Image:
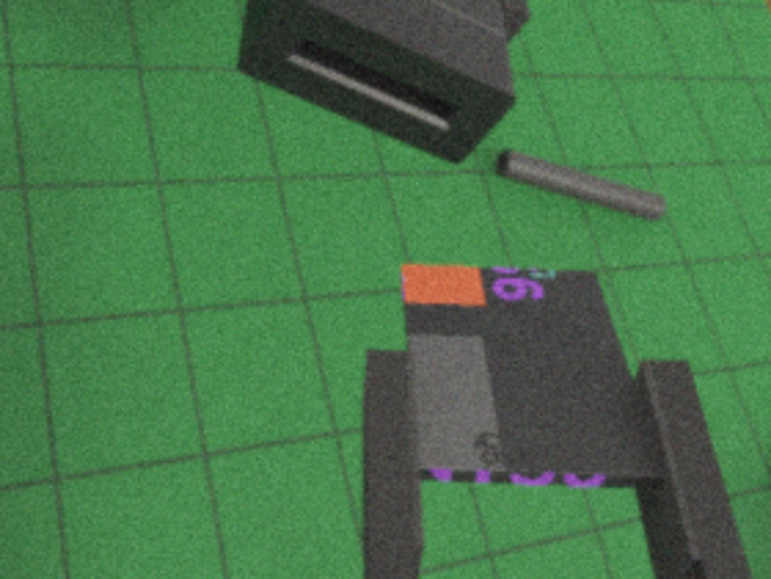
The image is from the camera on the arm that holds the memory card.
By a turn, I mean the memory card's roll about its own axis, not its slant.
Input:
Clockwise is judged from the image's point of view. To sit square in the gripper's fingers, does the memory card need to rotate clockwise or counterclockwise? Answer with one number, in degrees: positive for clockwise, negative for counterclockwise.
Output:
0

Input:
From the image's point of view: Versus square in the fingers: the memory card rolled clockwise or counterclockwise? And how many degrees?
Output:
0 deg
